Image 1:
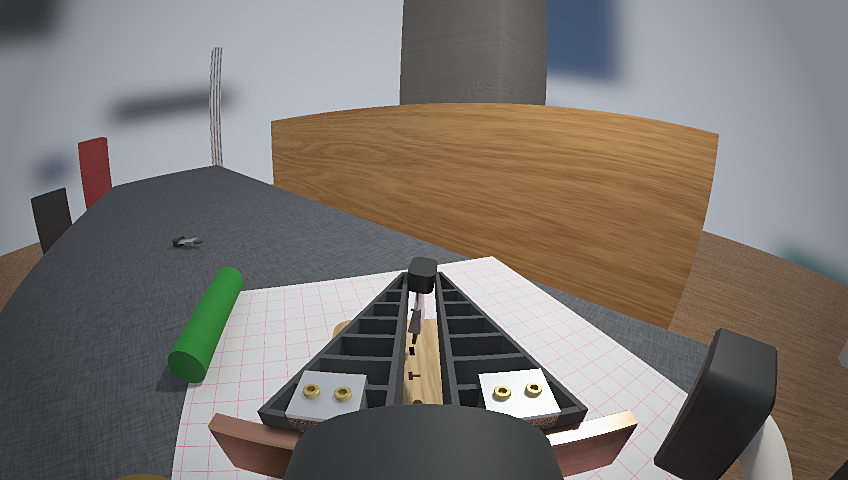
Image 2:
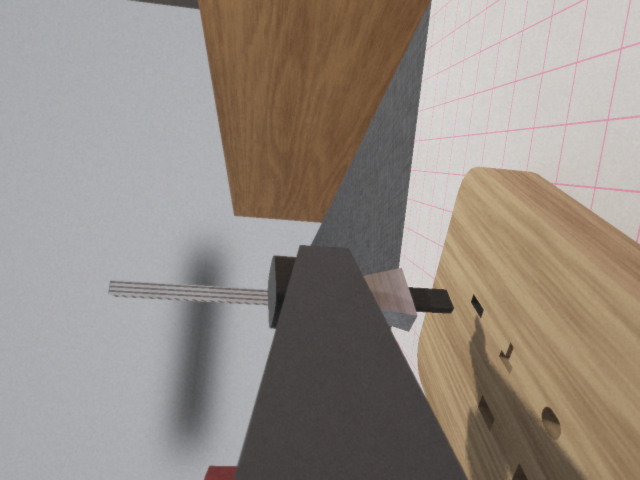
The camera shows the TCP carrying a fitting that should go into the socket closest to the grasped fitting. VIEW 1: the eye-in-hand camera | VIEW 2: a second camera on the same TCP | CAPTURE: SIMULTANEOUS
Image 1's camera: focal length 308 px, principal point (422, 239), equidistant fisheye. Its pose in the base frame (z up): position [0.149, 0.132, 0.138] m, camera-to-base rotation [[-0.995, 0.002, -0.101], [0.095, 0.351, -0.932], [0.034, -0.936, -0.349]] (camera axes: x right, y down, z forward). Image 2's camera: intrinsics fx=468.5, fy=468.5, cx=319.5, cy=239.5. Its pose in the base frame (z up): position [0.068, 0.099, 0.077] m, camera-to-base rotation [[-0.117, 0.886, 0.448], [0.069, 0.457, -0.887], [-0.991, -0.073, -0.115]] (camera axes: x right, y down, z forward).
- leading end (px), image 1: (414, 340)

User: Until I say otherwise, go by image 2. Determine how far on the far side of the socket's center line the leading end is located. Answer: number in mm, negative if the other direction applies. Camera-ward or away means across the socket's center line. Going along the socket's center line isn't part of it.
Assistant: -1.4

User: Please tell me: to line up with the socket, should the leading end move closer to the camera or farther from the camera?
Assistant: farther
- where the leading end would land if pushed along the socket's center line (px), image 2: (479, 303)
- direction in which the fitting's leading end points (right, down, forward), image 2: [0.97, 0.08, 0.22]
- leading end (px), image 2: (449, 301)

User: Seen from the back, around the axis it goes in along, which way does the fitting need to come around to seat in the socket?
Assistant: Counterclockwise
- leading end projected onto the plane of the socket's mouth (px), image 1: (414, 351)
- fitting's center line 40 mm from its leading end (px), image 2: (307, 293)
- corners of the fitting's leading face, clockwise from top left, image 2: (446, 289), (454, 308), (451, 313), (443, 294)
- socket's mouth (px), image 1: (411, 351)

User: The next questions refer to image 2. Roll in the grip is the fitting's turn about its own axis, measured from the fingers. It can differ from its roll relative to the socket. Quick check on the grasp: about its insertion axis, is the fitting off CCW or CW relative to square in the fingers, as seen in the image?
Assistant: CW

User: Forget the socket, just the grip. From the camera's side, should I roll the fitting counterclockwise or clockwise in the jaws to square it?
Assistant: counterclockwise

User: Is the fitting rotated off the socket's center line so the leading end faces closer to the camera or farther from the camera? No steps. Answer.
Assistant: farther

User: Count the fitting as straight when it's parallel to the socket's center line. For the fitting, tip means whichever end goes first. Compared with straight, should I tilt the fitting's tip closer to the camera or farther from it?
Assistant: Closer to the camera.
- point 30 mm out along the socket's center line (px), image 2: (372, 299)
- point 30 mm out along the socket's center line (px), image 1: (412, 308)
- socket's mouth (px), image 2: (477, 305)
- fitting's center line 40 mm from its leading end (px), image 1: (421, 282)

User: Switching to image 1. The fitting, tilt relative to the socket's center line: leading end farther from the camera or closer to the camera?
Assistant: farther

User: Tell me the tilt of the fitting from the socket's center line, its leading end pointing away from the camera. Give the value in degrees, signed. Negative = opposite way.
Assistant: 5
